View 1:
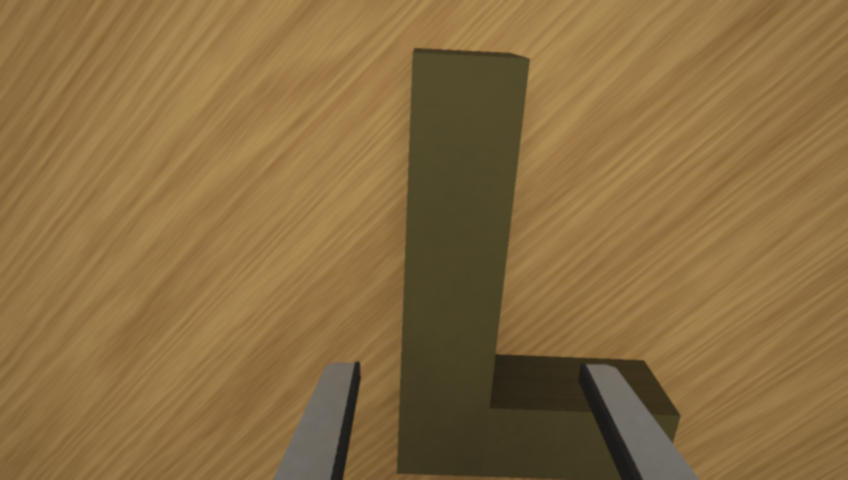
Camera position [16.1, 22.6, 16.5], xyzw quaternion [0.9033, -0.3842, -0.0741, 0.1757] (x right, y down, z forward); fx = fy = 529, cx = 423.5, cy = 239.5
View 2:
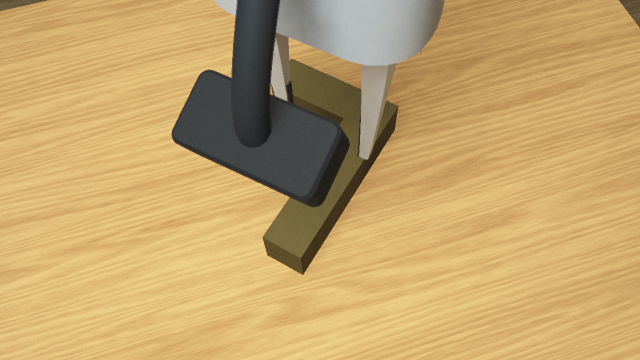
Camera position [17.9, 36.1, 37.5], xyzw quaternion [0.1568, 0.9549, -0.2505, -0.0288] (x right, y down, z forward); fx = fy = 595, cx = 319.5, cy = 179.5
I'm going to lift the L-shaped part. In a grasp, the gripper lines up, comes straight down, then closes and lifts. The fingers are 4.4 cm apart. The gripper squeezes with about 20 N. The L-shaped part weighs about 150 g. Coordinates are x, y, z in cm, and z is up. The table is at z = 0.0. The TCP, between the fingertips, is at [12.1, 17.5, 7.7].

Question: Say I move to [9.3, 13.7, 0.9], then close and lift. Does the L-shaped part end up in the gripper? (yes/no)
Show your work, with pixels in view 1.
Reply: Open fingertips: [408, 364] and [533, 365]
Their height above the table: 0.9 cm
Way in: a finger hits the L-shaped part at [403, 398].
Answer: no
